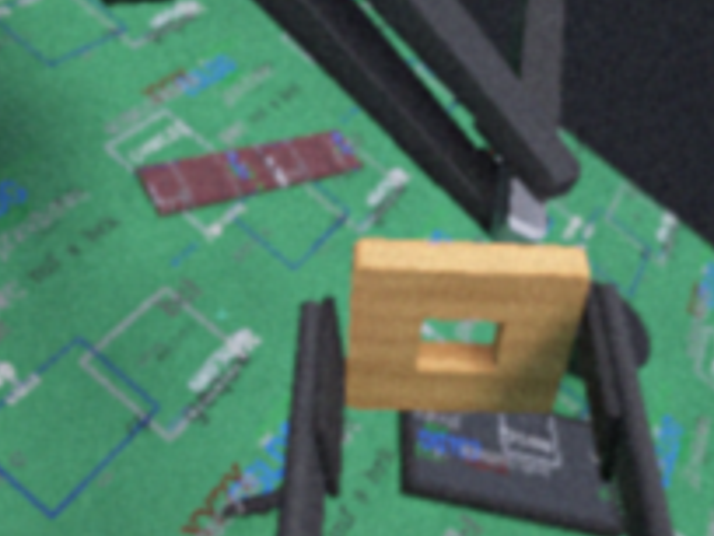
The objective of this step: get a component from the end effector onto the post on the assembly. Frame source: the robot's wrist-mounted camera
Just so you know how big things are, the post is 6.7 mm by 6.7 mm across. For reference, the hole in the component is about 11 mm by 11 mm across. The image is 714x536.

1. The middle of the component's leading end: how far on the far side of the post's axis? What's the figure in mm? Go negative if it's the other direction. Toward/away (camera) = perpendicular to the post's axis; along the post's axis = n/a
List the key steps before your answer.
Leading end at (458, 317), post at (517, 242)
Gap along the axis ≈ 22.4 mm
Pushed straight on, it lands at (473, 215)
Its miss has a component of 21.6 px to the near side
Scale that way ≈ 4.68 px/mm
Offset = 21.6 / 4.68 = 4.6 mm
=> -4.6

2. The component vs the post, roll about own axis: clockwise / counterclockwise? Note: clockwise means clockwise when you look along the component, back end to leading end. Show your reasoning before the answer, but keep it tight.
Across its leading end, its midline runs from (349, 314) to (565, 321)
Matched to the post, that would run from (358, 288) to (552, 344)
So it's rolled about 21° counterclockwise
=> Counterclockwise

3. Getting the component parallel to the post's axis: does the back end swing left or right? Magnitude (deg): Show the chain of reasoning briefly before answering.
Leading end at (458, 317)
10 mm back along its center line: (462, 377)
If it were straight, that would be at (450, 373)
The difference has a component of 12.2 px right
At about 7.49 px/mm, that's 12.2 / 7.49 = 1.6 mm
Its back end leans asin(1.6 / 10) = 9° that way, so its leading end points left
=> 9° left

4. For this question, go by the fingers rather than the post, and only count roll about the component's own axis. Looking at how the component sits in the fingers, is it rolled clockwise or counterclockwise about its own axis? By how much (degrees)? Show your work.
Across its leading end, its midline runs from (349, 314) to (565, 321)
Square in the fingers, that would run from (350, 324) to (567, 311)
So it's rolled about 8° clockwise
=> 8° clockwise

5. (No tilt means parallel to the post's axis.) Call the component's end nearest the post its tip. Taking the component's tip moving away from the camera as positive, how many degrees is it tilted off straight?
-5°

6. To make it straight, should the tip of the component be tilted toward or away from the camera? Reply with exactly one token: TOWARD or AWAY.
AWAY

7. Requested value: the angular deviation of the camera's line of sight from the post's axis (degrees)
42
